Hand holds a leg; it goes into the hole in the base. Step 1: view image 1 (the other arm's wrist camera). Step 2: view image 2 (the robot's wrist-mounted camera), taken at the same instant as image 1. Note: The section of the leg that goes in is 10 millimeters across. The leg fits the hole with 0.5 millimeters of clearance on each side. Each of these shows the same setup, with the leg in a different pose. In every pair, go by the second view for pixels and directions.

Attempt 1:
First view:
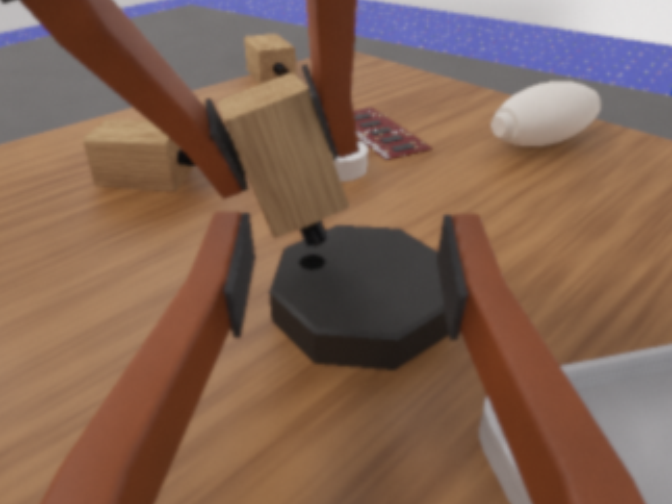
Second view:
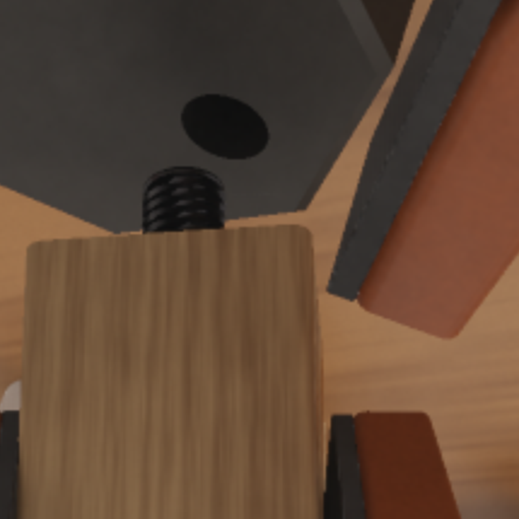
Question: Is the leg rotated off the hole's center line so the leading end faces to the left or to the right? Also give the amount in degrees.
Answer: left, 17°

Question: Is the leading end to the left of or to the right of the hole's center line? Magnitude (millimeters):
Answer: left, 2.0 mm

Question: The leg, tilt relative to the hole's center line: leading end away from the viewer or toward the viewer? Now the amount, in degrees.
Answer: toward, 2°

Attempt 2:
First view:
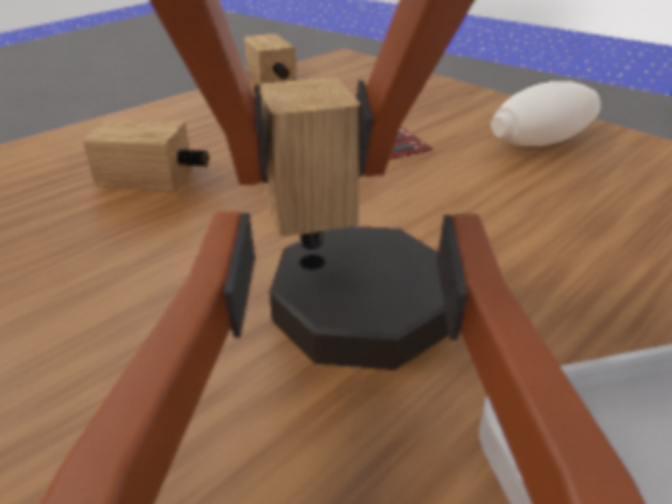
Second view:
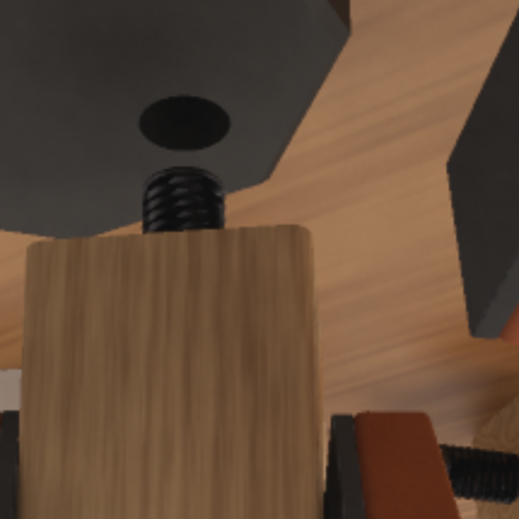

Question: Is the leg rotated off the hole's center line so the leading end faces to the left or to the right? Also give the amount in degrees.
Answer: 0°

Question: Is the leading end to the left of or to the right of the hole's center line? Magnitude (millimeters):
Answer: 0.0 mm

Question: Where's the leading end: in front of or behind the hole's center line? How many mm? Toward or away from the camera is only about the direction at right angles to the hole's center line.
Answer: 0.0 mm

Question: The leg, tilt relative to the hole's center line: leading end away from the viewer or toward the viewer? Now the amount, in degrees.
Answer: 0°

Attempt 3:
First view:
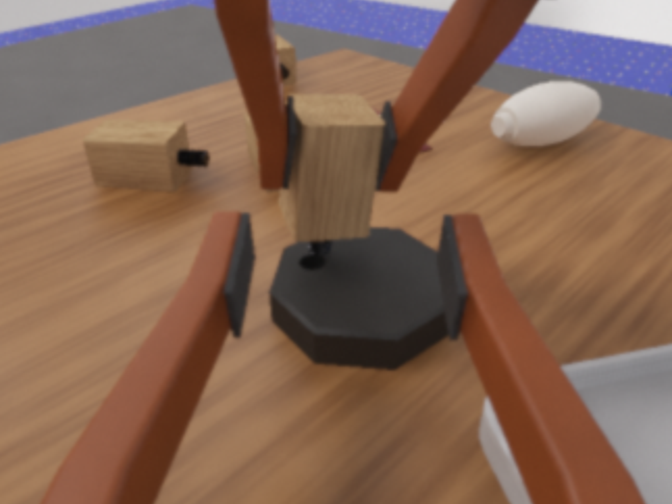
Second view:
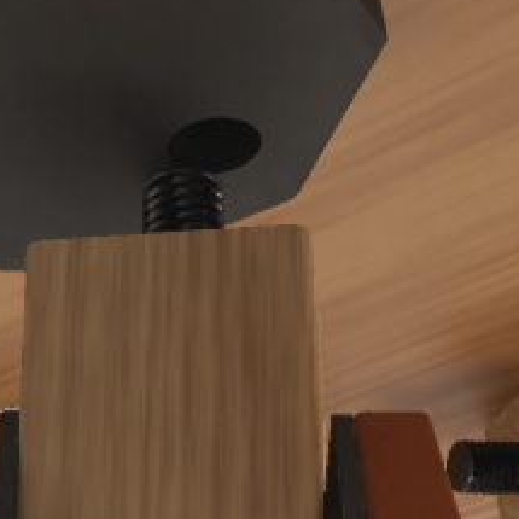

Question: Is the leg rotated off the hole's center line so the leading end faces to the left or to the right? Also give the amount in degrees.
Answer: right, 6°

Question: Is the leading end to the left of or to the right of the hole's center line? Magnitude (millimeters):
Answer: left, 4.1 mm

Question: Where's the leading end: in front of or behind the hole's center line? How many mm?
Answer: behind, 5.3 mm

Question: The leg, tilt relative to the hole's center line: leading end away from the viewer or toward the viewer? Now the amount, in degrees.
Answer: away, 1°

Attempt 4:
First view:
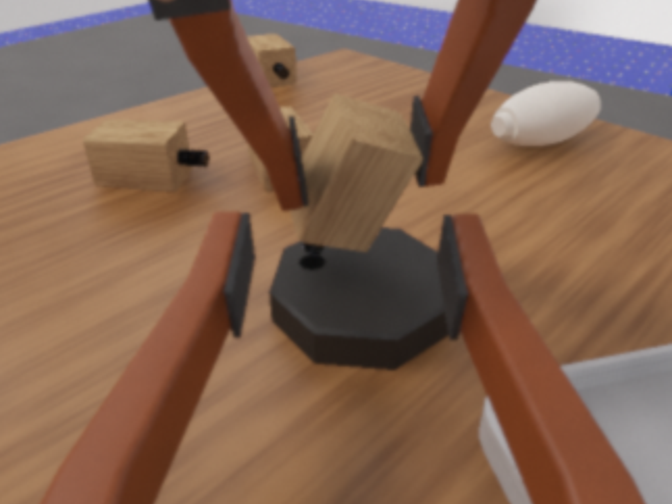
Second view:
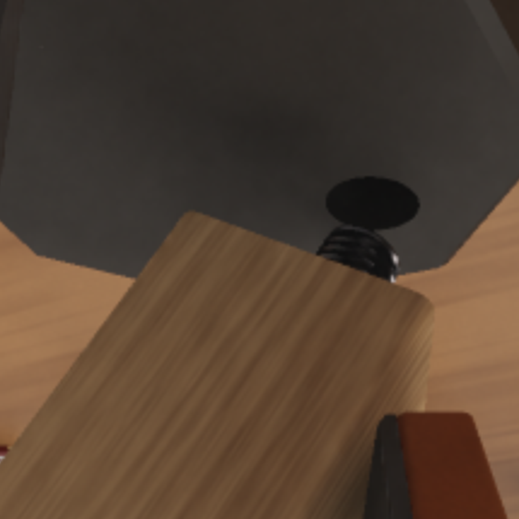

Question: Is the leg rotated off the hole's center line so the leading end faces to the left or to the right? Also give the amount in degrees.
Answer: right, 22°

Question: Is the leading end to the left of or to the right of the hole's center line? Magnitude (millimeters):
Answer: left, 0.5 mm

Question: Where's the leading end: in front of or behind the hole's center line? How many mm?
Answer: behind, 4.8 mm

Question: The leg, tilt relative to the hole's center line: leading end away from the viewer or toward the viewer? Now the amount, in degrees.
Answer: away, 11°

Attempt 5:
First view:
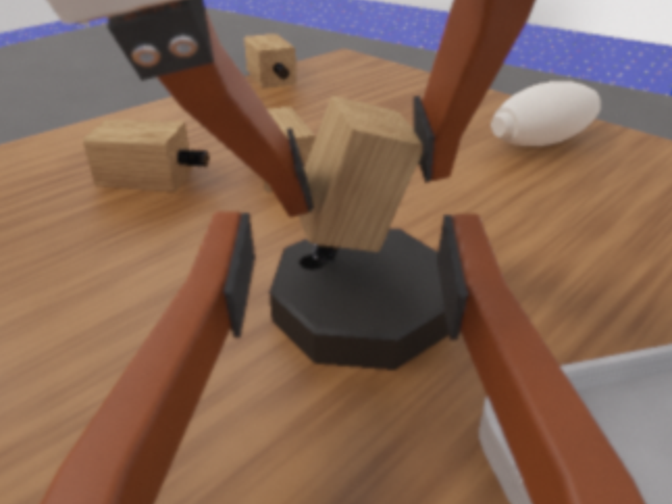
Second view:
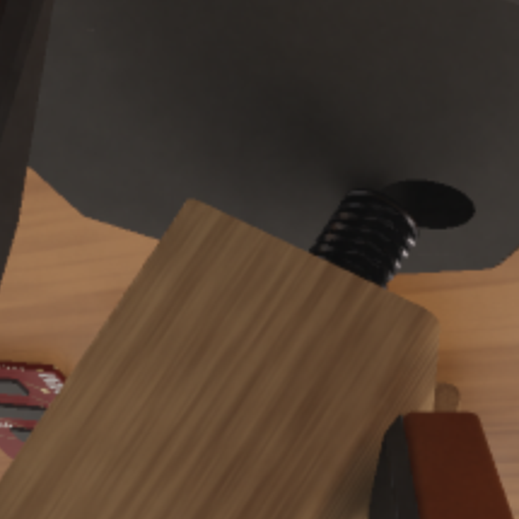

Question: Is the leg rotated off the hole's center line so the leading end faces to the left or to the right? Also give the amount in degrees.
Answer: right, 19°

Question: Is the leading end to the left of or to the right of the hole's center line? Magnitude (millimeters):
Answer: left, 4.6 mm

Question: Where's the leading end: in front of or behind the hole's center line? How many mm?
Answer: behind, 0.9 mm

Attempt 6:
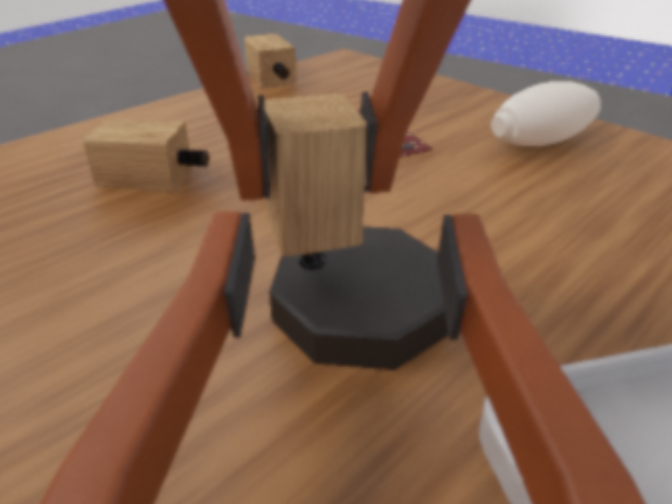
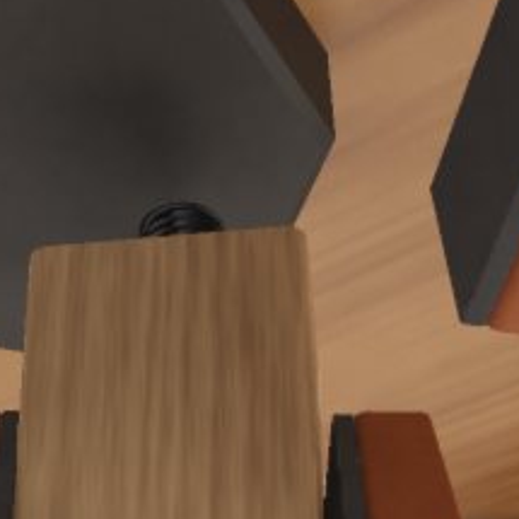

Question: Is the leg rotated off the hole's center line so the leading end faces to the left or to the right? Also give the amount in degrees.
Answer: right, 1°

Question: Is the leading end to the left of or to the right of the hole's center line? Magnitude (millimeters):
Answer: right, 0.2 mm

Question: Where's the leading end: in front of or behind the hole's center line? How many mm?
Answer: in front, 7.1 mm

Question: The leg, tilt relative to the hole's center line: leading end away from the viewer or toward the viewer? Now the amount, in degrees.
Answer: away, 1°
